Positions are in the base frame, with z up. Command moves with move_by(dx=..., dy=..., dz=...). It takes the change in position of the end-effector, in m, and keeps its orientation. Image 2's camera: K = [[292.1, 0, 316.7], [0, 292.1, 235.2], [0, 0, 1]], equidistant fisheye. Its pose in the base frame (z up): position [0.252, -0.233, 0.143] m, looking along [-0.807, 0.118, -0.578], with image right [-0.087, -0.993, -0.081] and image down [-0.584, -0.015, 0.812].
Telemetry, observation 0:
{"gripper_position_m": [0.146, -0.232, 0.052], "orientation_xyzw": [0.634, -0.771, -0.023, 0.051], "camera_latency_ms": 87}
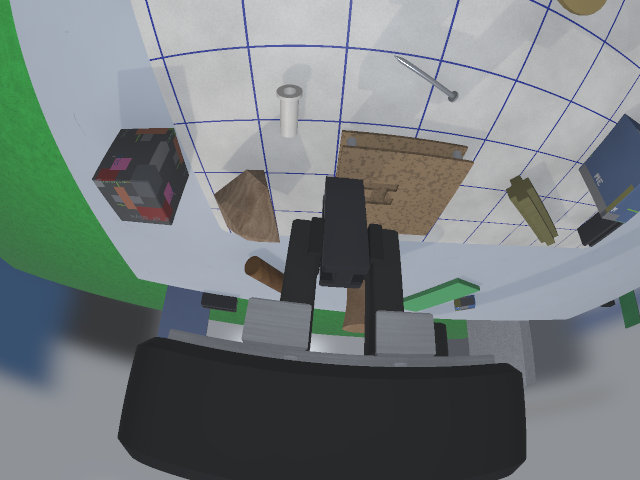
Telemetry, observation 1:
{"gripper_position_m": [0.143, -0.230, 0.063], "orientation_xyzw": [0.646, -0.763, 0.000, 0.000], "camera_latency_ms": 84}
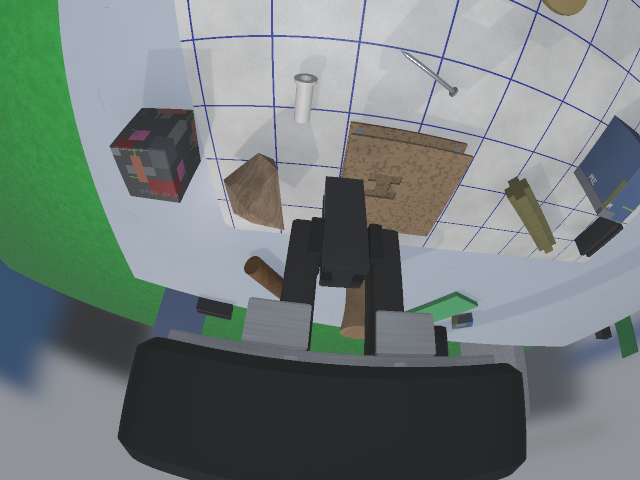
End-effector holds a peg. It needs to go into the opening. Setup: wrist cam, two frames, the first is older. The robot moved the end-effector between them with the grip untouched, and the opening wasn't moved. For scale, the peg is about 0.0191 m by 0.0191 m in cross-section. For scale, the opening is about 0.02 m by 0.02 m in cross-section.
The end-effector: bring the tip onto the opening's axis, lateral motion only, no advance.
move_by(dx=-0.017, dy=-0.024, dz=0.000)
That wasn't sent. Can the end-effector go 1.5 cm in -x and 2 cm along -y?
move_by(dx=-0.015, dy=-0.020, dz=0.000)
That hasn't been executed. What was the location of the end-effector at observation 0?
[0.146, -0.232, 0.052]
